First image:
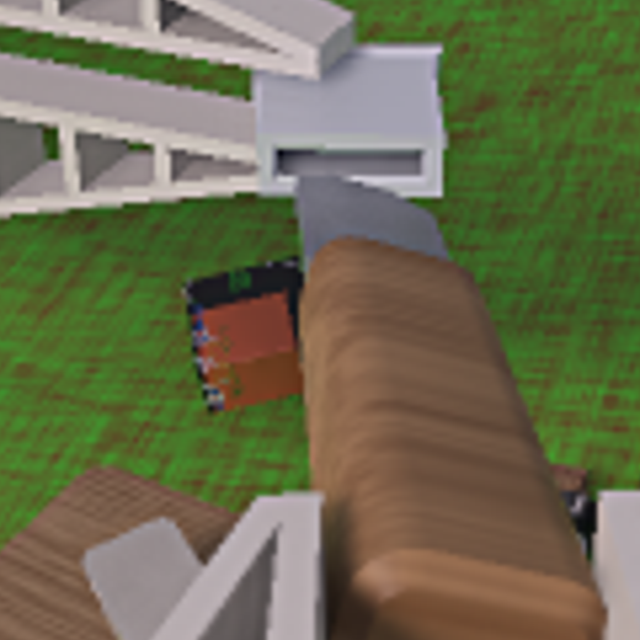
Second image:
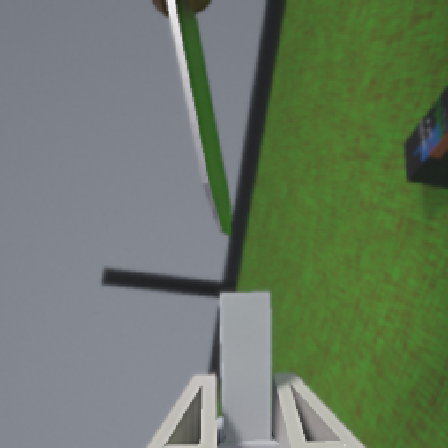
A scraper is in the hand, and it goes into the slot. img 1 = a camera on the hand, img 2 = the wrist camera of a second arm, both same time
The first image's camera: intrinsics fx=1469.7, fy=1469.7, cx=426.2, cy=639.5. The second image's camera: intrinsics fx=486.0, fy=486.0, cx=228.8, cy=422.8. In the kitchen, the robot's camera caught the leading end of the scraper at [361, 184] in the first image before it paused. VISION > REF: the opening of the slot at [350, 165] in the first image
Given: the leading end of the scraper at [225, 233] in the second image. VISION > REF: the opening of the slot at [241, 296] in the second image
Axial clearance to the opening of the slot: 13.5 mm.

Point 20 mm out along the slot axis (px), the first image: [353, 229]
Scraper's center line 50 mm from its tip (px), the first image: [390, 310]
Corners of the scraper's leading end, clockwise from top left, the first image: [332, 174], [391, 190], [389, 195], [330, 179]
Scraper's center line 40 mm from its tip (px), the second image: [187, 32]
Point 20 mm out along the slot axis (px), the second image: [240, 199]
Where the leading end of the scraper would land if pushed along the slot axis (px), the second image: [226, 297]
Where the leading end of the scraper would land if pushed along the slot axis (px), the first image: [359, 143]
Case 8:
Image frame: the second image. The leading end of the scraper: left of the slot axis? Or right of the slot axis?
Left
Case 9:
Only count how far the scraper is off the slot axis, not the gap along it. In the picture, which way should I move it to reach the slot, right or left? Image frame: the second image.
right
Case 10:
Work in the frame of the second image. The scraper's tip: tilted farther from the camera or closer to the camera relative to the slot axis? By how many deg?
Closer, 2°
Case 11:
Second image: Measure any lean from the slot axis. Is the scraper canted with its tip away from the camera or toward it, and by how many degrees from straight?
Tip toward the camera, 2°
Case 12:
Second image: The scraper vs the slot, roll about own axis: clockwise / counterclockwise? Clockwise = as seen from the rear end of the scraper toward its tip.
Clockwise
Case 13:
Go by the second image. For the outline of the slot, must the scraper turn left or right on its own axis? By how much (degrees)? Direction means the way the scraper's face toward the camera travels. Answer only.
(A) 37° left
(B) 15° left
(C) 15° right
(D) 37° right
C
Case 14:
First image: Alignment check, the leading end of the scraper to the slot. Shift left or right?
Left
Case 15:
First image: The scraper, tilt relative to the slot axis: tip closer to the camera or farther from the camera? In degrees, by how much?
Farther, 10°
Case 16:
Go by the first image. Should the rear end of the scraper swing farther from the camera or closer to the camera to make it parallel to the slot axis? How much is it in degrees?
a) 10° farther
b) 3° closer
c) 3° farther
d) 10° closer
a
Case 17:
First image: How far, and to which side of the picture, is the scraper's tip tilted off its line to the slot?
3° to the left
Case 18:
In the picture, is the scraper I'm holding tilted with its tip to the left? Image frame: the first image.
Yes
